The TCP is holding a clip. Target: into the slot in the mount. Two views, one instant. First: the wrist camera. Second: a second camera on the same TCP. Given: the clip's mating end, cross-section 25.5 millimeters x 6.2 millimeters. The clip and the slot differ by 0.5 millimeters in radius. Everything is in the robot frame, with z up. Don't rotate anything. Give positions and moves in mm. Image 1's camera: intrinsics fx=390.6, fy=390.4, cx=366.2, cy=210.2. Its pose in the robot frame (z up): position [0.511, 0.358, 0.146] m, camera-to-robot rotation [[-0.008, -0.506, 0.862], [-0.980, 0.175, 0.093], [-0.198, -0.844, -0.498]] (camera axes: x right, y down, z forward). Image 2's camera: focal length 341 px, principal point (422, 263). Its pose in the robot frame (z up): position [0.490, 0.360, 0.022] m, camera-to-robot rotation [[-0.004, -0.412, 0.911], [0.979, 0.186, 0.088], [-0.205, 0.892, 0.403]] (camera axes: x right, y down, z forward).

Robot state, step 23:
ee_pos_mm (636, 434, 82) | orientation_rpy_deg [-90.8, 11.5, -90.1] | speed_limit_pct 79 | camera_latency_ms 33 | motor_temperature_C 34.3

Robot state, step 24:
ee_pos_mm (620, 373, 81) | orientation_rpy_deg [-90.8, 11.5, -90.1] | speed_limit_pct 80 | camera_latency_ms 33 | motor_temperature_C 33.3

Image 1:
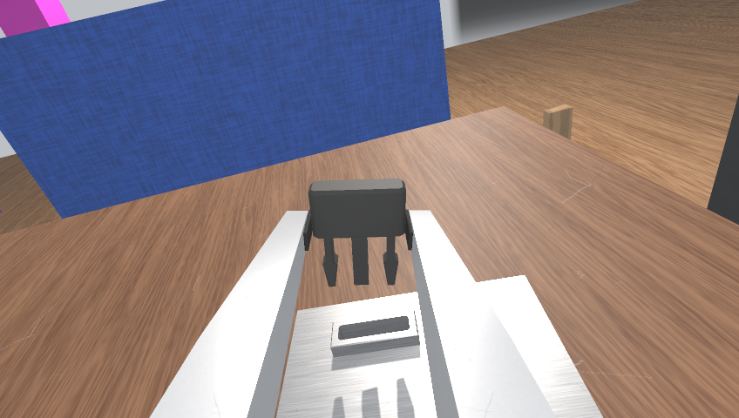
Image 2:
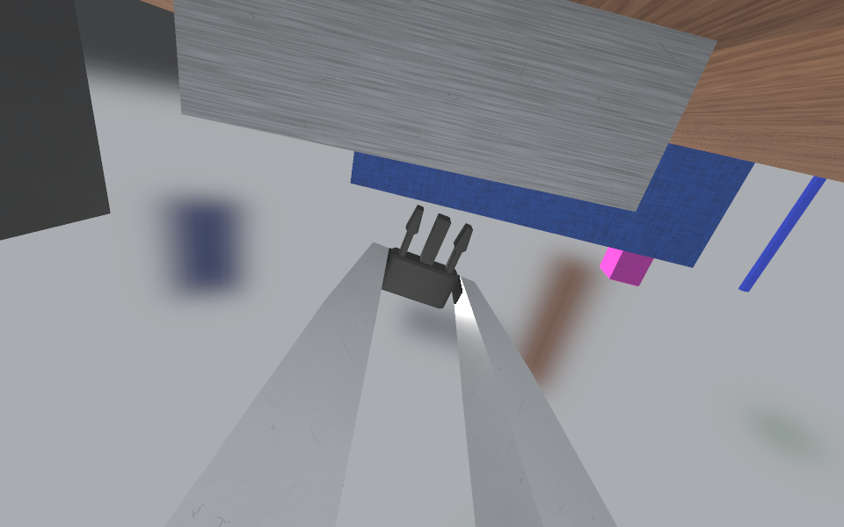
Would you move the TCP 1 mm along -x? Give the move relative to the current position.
(-1, 0, 0)
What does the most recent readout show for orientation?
[-90.8, 11.5, -90.1]
